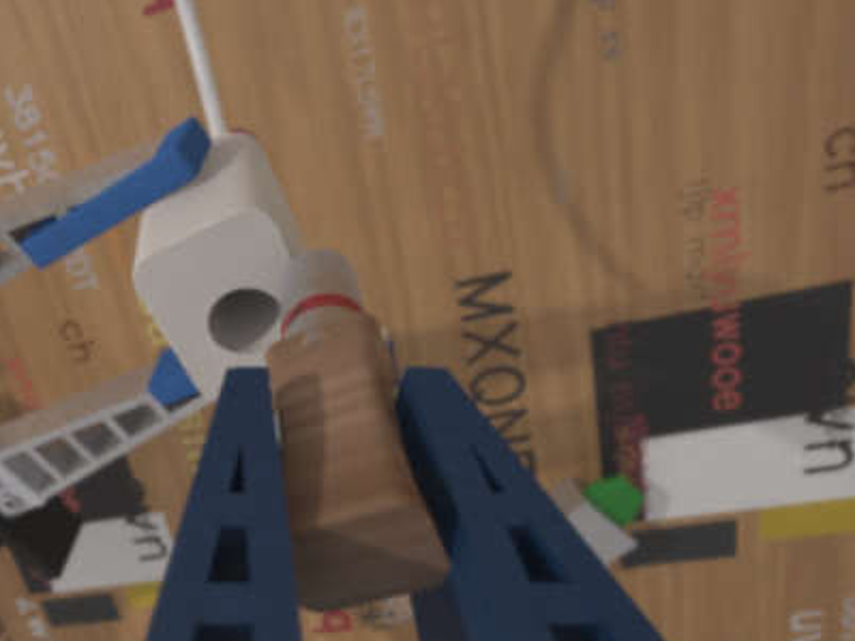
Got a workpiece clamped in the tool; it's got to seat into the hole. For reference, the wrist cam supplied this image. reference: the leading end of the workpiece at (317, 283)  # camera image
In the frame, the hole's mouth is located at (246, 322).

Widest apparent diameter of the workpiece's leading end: 75 px
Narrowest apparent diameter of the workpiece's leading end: 66 px
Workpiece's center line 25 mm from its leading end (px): (332, 386)
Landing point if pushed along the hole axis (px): (315, 276)
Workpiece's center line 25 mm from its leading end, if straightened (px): (347, 389)
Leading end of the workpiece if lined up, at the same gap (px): (246, 329)
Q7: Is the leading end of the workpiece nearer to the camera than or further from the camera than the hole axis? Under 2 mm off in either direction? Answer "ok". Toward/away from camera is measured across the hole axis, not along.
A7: Nearer
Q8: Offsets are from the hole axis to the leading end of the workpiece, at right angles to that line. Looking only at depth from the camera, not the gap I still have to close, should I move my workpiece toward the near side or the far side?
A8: Toward the far side.
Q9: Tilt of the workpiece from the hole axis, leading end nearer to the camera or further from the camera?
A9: Further
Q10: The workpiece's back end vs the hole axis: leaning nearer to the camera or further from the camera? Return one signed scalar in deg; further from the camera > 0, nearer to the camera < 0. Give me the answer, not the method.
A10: -2
